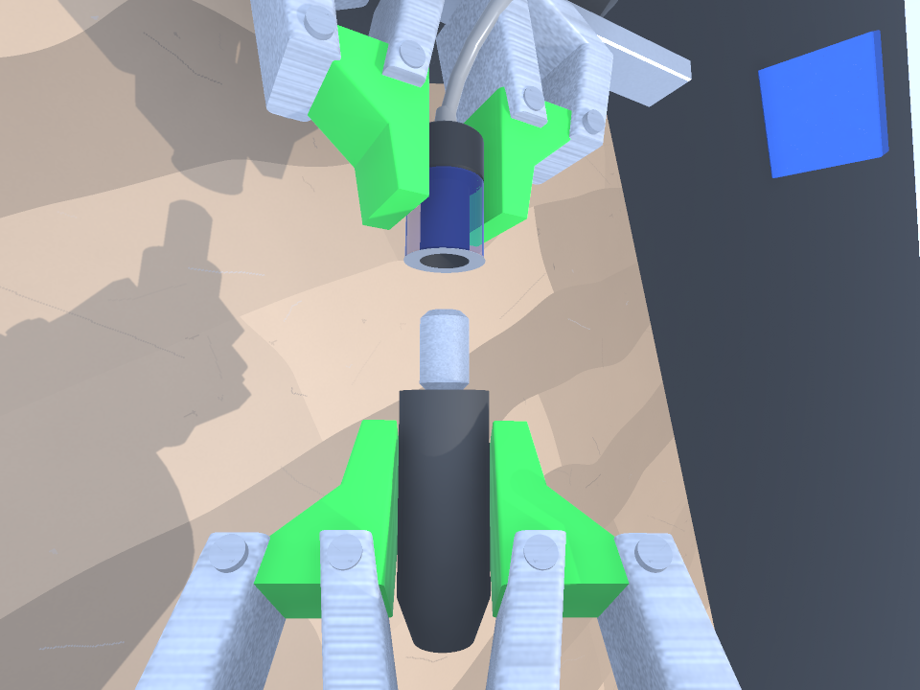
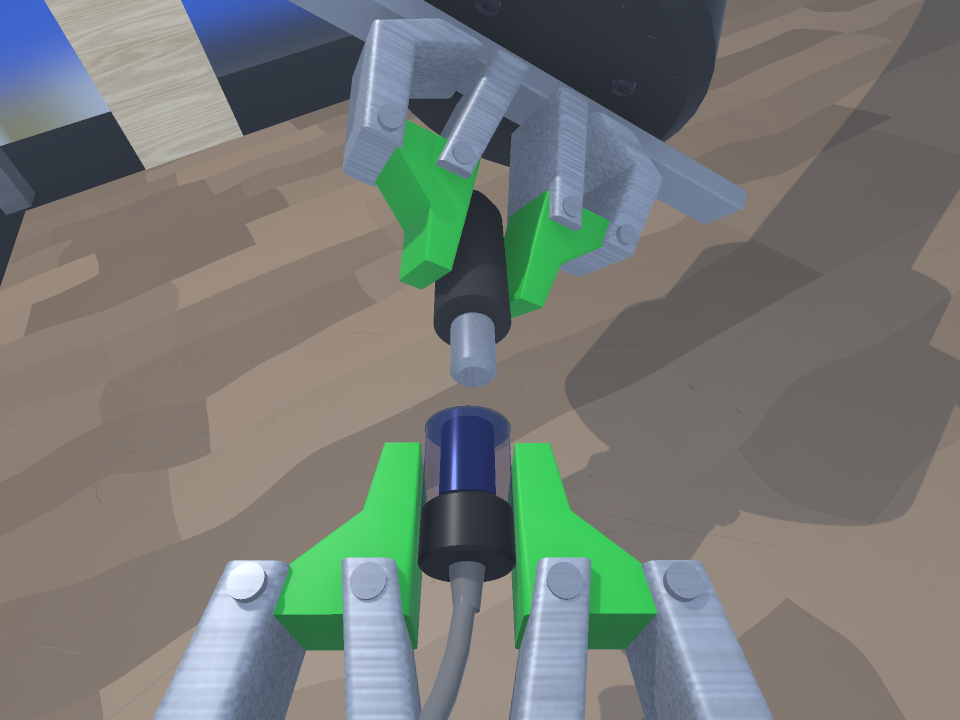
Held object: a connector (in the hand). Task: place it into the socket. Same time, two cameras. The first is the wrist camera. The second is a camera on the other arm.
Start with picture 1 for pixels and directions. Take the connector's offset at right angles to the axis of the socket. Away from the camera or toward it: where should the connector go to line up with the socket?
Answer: Away from it
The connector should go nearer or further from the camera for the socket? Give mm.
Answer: Further, 2 mm.
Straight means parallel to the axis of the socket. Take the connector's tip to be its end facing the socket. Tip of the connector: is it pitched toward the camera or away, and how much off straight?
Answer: Toward, 2°
